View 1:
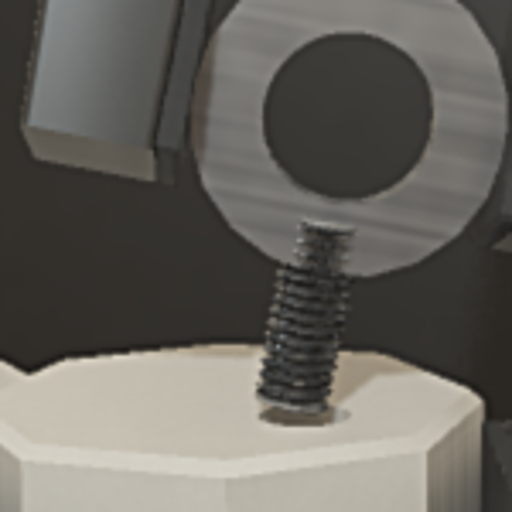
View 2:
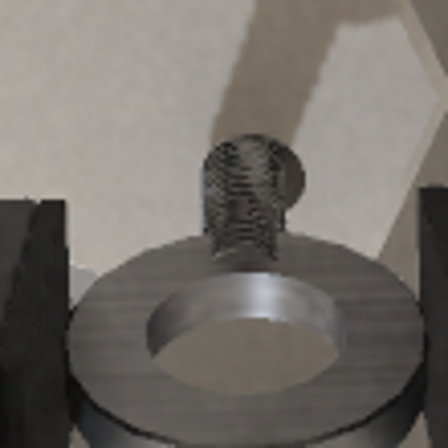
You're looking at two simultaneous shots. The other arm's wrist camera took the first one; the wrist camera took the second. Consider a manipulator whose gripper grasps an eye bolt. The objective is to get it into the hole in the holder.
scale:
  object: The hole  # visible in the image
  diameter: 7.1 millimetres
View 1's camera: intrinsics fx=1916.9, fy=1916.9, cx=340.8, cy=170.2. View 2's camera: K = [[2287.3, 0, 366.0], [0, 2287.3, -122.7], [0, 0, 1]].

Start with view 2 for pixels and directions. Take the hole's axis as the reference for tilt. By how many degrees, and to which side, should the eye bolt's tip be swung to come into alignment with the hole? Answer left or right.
11.2 degrees, right
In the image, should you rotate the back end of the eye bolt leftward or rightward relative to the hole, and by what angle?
Leftward, 11.2°
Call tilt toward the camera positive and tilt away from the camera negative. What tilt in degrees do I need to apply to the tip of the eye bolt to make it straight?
+3.9°
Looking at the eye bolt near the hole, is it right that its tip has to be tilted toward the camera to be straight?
Yes
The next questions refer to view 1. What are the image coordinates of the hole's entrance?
x=304, y=415
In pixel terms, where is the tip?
x=290, y=403
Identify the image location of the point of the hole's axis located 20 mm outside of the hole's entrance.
x=302, y=150
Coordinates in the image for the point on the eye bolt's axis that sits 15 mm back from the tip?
x=329, y=210
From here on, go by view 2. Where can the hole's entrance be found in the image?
x=258, y=175
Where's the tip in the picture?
x=241, y=168
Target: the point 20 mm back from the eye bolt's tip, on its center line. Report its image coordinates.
x=246, y=334
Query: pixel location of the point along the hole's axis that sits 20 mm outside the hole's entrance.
x=201, y=340
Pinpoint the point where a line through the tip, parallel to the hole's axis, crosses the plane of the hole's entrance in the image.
x=243, y=163
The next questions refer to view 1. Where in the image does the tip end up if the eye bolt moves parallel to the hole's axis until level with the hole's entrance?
x=290, y=412
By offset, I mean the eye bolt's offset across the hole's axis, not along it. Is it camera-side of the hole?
No.
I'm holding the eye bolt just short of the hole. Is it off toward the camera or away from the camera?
It's off away from the camera.
